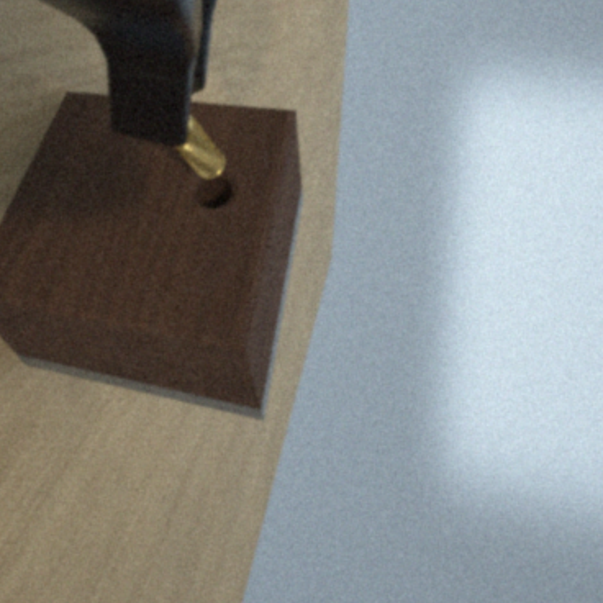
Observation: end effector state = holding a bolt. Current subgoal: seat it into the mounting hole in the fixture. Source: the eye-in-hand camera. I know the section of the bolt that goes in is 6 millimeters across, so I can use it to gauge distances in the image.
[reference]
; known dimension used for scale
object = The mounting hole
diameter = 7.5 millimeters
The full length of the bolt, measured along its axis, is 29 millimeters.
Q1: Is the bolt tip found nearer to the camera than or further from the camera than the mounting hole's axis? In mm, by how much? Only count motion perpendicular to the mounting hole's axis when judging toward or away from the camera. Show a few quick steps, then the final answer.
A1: Tip at (211, 165), mounting hole at (212, 188)
Gap along the axis ≈ 4.9 mm
Pushed straight in, it lands at (215, 181)
Its miss has a component of 6.7 px further from the camera
Scale that way ≈ 4.19 px/mm
Offset = 6.7 / 4.19 = 1.6 mm
Answer: further, 1.6 mm

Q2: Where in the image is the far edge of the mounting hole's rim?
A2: (208, 173)

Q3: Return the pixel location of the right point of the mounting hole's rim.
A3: (231, 184)

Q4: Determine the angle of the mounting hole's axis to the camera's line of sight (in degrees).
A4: 36 degrees

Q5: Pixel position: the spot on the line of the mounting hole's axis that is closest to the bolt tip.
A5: (208, 173)
